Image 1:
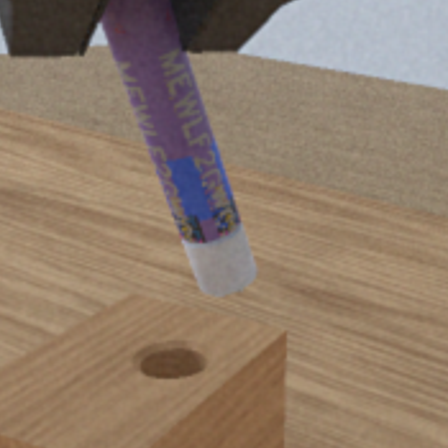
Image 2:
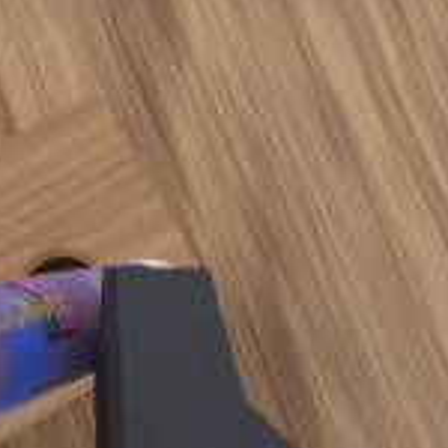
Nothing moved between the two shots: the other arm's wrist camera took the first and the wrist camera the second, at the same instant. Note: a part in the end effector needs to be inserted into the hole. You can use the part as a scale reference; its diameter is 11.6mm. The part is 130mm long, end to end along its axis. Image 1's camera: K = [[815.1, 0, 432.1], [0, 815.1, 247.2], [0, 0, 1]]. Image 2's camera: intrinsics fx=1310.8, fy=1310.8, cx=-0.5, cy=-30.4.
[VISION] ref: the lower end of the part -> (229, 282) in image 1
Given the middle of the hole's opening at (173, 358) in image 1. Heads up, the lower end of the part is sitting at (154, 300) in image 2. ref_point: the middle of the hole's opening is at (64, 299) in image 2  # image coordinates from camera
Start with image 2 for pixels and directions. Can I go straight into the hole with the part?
Not yet. Swing the part's rear end 18° to the right, pivoting on its leading end. Shift the part 1.25 cm to the left and 0.07 cm toward the bottom of the picture. Then guide it straight in.
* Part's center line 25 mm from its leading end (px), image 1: (191, 170)
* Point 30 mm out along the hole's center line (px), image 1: (168, 212)
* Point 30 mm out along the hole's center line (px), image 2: (71, 314)
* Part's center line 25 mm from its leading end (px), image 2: (112, 312)
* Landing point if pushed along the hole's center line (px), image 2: (146, 295)
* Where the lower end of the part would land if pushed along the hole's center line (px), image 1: (230, 340)

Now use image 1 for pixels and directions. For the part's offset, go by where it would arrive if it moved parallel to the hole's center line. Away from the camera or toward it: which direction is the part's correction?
Toward the camera.

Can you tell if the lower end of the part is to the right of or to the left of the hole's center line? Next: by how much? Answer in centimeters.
1.09 cm right
